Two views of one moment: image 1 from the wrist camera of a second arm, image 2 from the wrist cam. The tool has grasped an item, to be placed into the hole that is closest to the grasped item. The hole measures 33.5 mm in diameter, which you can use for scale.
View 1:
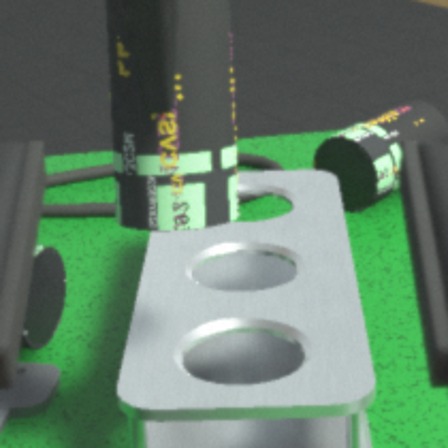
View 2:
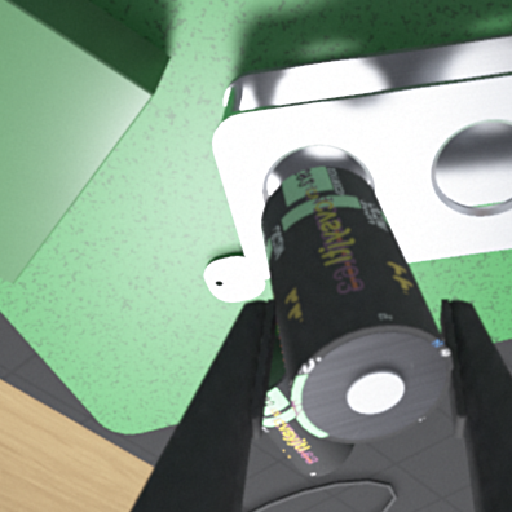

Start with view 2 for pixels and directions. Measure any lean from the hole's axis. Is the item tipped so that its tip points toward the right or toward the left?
Its tip points toward the left.
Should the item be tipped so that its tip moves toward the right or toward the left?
Its tip should move toward the right.
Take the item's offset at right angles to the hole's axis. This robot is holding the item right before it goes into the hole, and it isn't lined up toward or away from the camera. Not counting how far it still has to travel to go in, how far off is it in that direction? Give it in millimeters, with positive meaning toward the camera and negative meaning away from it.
+16.4 mm
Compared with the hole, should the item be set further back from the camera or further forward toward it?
Further back
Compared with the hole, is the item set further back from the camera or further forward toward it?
Further forward
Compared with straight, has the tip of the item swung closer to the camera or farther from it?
farther
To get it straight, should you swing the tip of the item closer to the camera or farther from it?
closer
